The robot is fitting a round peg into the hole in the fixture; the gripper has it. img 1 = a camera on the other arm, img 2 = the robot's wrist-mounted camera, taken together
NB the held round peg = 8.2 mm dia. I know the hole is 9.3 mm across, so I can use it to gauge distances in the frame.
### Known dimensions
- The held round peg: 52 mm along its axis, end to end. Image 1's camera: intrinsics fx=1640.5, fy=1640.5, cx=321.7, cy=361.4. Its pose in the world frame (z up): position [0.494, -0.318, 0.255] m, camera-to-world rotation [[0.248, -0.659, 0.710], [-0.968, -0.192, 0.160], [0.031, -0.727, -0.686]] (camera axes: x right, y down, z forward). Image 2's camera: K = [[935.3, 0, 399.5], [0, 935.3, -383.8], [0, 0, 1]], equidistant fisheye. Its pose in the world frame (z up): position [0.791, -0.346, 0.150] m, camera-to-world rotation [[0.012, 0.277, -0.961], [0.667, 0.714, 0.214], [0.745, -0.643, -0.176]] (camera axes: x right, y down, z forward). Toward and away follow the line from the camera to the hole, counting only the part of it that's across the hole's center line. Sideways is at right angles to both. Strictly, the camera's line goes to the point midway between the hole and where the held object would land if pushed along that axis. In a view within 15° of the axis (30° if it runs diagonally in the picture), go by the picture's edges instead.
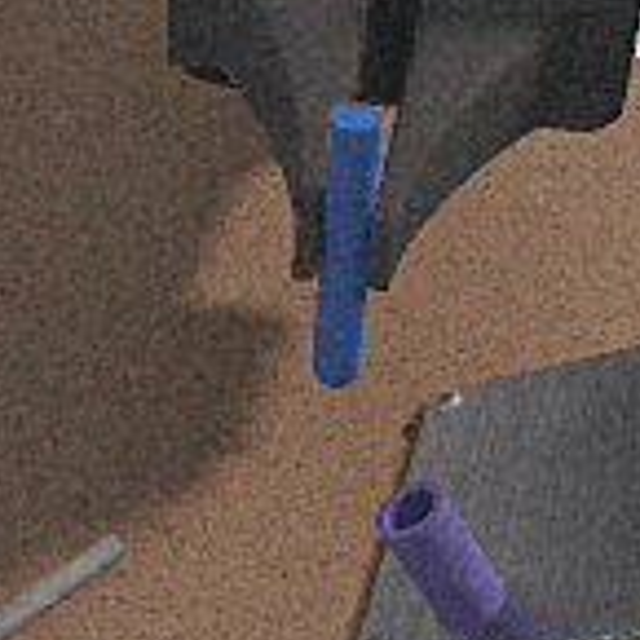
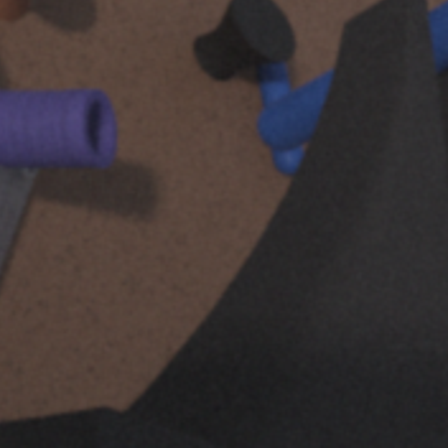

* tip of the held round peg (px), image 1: [334, 382]
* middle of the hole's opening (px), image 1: [408, 508]
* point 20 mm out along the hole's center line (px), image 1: [356, 429]
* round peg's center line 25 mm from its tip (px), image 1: [344, 262]
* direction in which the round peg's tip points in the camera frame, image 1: [-0.06, 0.78, 0.63]
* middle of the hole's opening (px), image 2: [100, 128]
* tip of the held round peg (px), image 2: [266, 134]
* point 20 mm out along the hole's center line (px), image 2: [215, 123]
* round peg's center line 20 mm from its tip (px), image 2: [359, 85]
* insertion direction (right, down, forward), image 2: [-0.98, 0.18, 0.04]
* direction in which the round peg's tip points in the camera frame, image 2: [-0.74, 0.62, 0.26]
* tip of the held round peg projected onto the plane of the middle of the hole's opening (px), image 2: [97, 142]
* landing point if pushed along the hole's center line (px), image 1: [409, 497]
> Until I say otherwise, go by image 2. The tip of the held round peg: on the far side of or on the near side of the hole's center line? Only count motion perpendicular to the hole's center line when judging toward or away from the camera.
near side
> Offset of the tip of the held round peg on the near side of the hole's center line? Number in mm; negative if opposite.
1.6
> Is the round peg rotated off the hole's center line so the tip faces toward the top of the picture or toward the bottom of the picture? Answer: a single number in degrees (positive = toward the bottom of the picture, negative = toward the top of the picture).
18
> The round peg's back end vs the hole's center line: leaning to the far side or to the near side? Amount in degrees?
near side, 27°
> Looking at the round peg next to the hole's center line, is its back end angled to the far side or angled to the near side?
near side
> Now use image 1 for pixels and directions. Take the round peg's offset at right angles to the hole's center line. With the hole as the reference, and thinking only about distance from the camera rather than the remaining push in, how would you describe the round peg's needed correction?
Closer to the camera
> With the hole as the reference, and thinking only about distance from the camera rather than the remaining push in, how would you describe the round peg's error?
Further from the camera than the target
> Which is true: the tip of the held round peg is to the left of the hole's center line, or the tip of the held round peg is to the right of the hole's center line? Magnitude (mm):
right, 1.2 mm
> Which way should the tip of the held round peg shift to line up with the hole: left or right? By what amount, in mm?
left, 1.2 mm
